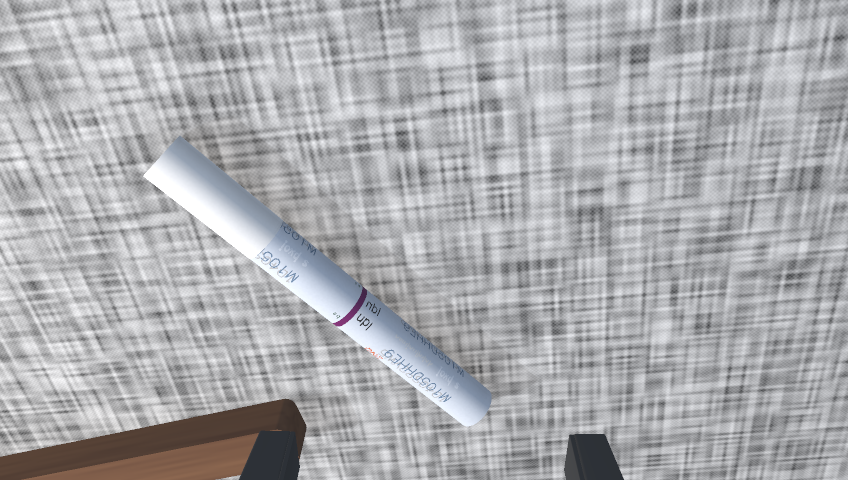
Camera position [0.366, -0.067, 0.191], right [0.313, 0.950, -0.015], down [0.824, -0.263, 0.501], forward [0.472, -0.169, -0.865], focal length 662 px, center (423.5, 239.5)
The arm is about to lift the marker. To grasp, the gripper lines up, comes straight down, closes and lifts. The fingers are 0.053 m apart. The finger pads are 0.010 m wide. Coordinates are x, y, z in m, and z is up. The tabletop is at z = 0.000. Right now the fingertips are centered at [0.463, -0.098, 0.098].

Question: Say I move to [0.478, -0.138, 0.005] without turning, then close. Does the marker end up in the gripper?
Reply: Yes

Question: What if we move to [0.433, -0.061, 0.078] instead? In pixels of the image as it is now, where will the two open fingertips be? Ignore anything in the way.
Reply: [431, 223] and [705, 225]

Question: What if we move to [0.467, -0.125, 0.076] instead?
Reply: [220, 409] and [443, 411]

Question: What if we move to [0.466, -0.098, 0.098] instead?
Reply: [304, 460] and [569, 463]

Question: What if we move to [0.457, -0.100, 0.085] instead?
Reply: [291, 380] and [542, 383]
